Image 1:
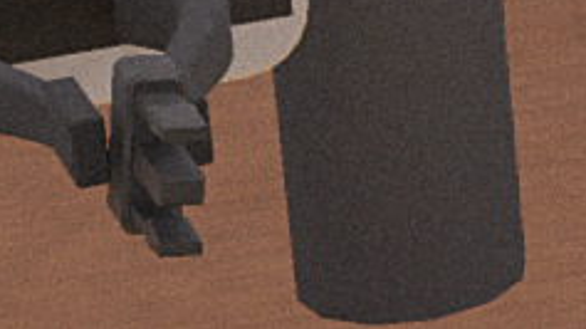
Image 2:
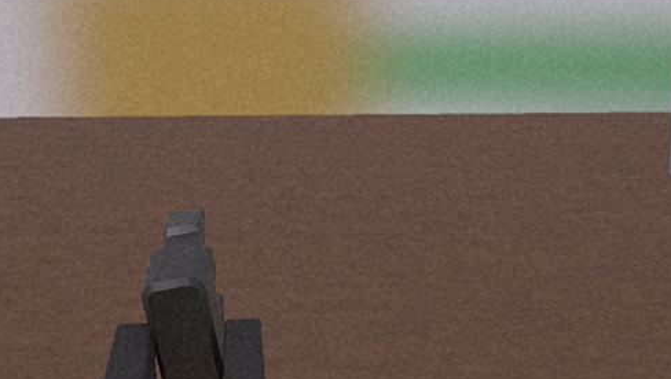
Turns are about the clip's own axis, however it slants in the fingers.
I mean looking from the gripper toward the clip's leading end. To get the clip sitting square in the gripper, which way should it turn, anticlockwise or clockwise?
Clockwise
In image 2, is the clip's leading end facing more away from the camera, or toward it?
Away
